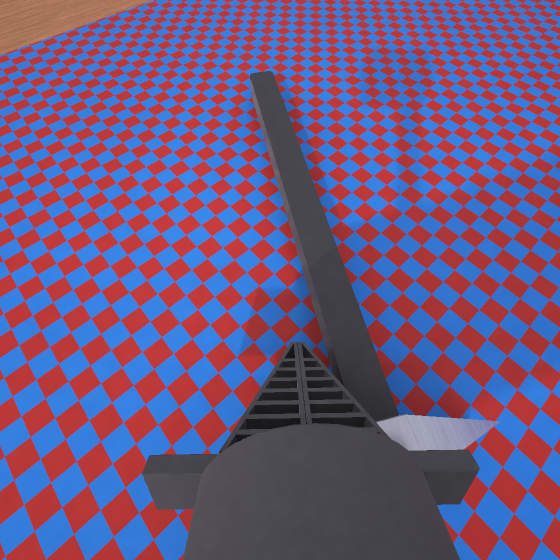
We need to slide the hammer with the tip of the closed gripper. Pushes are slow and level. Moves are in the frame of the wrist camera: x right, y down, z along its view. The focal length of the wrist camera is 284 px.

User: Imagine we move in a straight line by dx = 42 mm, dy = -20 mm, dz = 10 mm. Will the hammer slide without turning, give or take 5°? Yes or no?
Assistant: No
